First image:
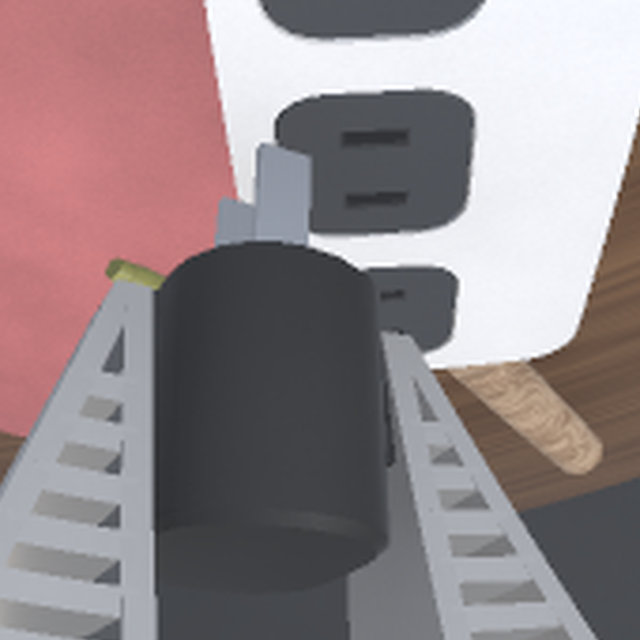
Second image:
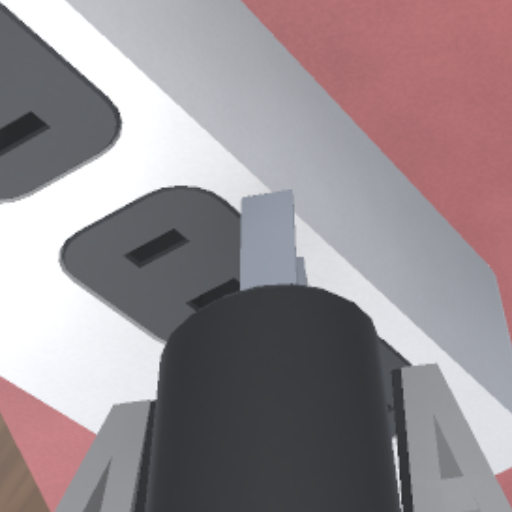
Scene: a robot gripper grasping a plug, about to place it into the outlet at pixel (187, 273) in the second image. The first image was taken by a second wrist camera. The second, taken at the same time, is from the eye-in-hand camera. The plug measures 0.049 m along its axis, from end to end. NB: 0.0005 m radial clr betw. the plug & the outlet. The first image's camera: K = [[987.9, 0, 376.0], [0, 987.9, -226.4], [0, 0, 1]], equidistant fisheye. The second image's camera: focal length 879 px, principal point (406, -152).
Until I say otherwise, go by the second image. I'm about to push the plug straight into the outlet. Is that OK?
Not yet. Turn the plug 28° counterclockwise, as seen from its back end. Shift the plug 10.7 mm left and 8.8 mm to the far side. Then push it straight in.
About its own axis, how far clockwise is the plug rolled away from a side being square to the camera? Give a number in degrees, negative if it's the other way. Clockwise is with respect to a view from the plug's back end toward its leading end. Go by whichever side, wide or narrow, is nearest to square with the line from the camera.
-7
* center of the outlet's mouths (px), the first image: (375, 171)
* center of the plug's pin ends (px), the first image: (263, 178)
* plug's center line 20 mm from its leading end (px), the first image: (255, 317)
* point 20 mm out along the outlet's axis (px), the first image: (387, 309)
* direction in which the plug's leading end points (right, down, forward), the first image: [-0.03, -0.50, 0.87]
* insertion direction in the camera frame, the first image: [-0.07, -0.49, 0.87]
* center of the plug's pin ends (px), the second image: (274, 229)
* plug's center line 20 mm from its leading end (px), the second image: (277, 383)
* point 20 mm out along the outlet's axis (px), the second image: (170, 433)
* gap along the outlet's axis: 0.3 mm
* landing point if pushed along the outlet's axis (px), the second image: (274, 227)
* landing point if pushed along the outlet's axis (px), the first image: (263, 176)
